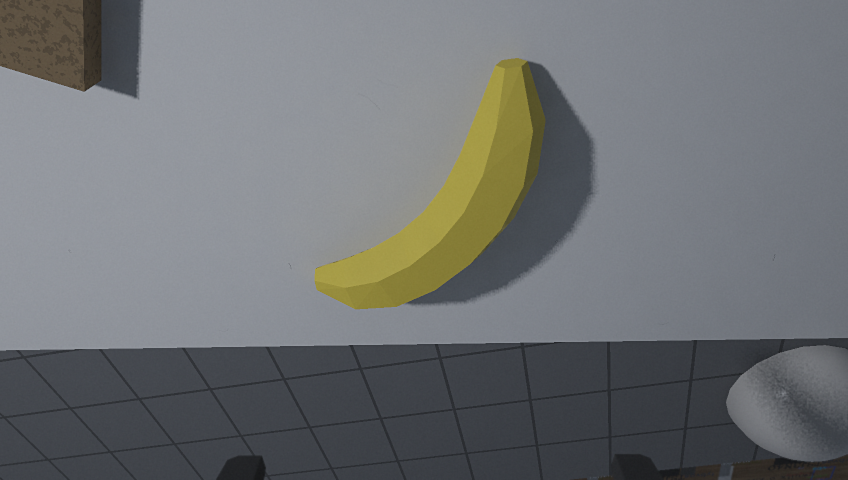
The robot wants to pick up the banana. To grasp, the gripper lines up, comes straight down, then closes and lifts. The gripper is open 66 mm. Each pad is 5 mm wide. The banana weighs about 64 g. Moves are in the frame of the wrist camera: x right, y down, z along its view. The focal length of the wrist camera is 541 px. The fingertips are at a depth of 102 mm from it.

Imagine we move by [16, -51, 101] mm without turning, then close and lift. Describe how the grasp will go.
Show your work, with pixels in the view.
Open fingertips: [386, 216] and [562, 214]
Their height above the table: 23 mm
Way in: clear.
The fingers overlap it by 5 mm from their tips.
They meet a corner or a slope.
That's too steep for friction to hold.
Answer: It slips out of the fingers as they lift.
